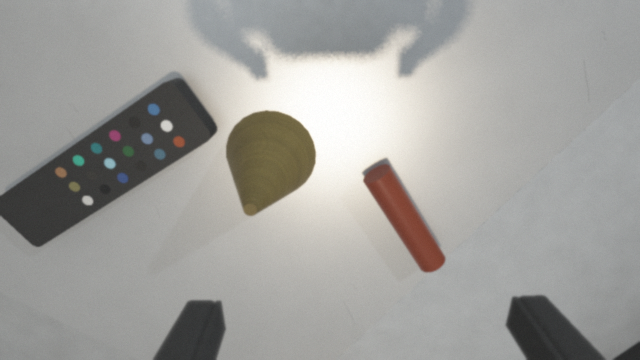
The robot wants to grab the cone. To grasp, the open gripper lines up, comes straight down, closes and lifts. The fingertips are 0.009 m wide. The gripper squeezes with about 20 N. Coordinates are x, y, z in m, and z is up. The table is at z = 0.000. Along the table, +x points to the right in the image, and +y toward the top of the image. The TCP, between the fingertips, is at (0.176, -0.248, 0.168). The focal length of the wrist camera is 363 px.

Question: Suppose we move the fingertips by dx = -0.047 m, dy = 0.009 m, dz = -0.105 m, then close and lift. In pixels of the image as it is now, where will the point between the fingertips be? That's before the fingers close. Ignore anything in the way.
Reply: (250, 148)

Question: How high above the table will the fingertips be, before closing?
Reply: 0.063 m

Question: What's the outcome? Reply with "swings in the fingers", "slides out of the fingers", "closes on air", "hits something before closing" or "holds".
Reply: closes on air

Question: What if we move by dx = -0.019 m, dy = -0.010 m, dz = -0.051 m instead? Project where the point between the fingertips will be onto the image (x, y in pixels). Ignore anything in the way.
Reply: (301, 238)

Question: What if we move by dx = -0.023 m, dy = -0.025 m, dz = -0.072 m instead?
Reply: (293, 241)

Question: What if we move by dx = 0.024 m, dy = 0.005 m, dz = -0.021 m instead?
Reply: (437, 247)

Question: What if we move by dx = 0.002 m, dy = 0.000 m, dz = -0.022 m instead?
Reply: (363, 260)

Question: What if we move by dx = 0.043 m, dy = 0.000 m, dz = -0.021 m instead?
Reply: (499, 261)

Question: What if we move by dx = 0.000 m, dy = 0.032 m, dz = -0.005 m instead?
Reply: (369, 190)

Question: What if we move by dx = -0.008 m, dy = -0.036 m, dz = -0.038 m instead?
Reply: (328, 313)
